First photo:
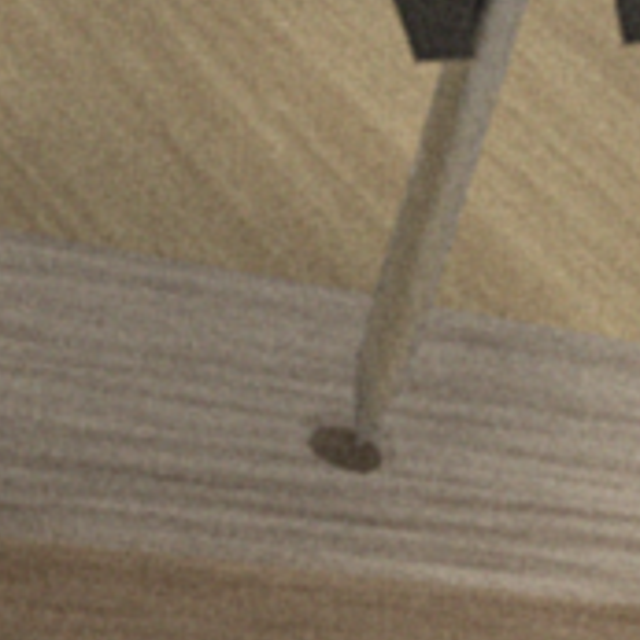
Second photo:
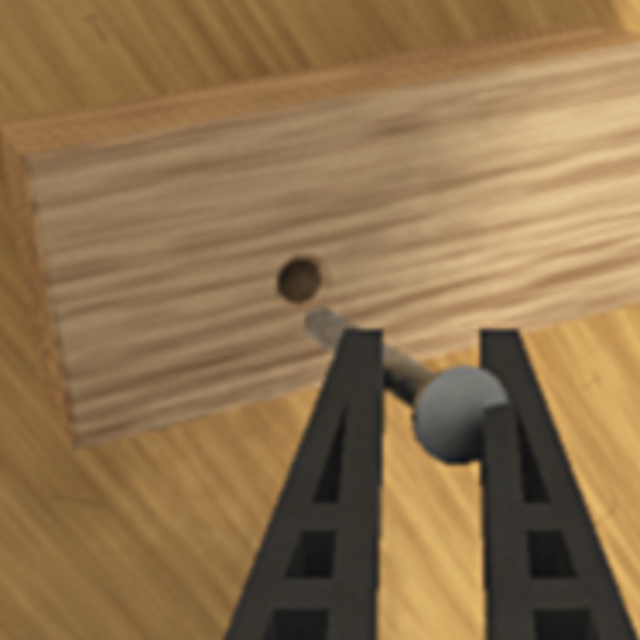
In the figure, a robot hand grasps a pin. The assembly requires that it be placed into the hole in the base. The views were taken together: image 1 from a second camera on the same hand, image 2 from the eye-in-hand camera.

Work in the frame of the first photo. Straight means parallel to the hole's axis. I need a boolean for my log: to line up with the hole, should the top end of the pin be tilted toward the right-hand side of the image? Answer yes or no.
yes
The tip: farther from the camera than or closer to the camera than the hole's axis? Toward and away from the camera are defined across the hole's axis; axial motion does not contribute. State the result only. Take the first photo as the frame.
closer
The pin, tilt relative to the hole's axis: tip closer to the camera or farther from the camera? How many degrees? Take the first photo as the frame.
4° closer
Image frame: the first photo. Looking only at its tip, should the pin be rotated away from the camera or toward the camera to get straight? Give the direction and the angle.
Away from the camera, 4°
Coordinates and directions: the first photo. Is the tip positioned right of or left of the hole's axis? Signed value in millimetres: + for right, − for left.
0.8
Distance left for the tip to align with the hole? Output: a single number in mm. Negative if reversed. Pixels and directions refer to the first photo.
0.8
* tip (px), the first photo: (359, 442)
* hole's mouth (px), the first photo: (348, 440)
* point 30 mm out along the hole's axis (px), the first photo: (482, 93)
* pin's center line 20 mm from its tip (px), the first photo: (433, 198)
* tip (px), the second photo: (307, 315)
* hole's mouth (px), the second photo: (301, 283)
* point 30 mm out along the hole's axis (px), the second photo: (392, 352)
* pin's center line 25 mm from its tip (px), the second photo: (372, 358)
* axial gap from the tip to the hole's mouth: 2.6 mm
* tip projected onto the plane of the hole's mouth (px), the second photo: (301, 310)
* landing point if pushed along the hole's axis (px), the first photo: (349, 468)
